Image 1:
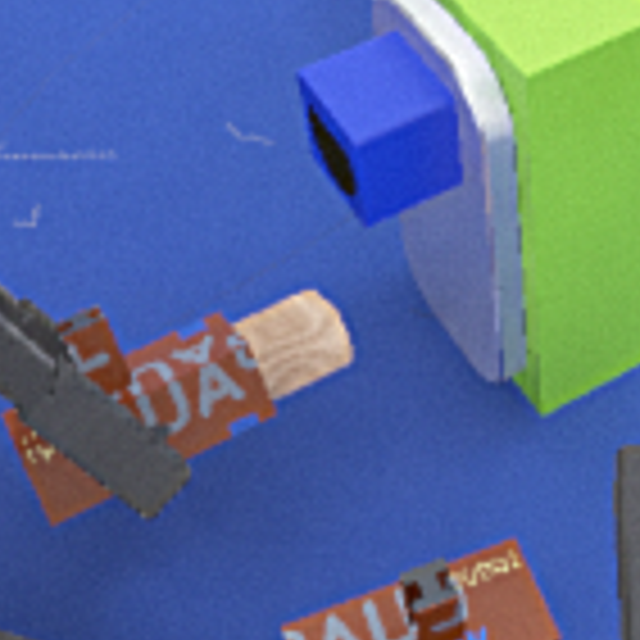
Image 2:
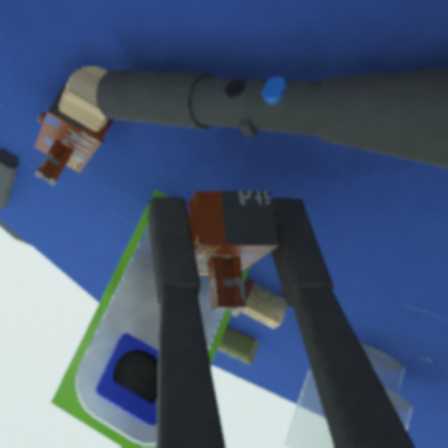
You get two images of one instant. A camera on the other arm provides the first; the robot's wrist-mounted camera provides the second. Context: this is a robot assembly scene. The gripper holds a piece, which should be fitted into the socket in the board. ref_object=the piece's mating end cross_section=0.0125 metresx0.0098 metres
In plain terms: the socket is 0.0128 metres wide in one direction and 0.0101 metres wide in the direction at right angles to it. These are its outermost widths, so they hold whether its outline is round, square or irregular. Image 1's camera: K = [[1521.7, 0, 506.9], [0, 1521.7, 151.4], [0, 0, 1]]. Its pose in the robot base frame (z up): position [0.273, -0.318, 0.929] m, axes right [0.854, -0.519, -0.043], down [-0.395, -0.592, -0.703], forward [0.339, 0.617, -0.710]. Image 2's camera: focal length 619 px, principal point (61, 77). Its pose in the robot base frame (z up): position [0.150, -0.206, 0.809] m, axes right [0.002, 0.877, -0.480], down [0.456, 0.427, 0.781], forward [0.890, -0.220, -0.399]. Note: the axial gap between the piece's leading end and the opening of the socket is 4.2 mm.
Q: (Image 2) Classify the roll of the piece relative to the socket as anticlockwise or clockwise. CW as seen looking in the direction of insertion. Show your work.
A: Across its leading end, its midline runs from (191, 242) to (195, 279)
Matched to the socket, that would run from (200, 244) to (186, 277)
So it's rolled about 28° anticlockwise
=> anticlockwise
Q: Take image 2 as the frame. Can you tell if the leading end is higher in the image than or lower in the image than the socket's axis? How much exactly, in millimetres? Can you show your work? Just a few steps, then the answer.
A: Leading end at (193, 260), socket at (139, 377)
Gap along the axis ≈ 4.2 mm
Pushed straight in, it lands at (190, 263)
Its miss has a component of 114.1 px toward the top of the picture
Scale that way ≈ 4.22 px/mm
Offset = 114.1 / 4.22 = 27.0 mm
=> higher, 27.0 mm
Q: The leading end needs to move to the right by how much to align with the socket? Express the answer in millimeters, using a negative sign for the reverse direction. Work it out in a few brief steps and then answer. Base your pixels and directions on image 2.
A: Leading end at (193, 260), socket at (139, 377)
Gap along the axis ≈ 4.2 mm
Pushed straight in, it lands at (190, 263)
Its miss has a component of 59.5 px to the right
Scale that way ≈ 3.94 px/mm
Offset = 59.5 / 3.94 = 15.1 mm
=> -15.1
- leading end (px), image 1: (331, 320)
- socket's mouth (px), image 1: (332, 150)
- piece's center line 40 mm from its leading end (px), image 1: (52, 455)
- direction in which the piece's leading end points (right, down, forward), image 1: [0.86, -0.40, 0.33]
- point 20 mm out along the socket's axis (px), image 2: (149, 375)
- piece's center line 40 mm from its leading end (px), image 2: (232, 222)
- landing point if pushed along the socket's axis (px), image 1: (359, 307)
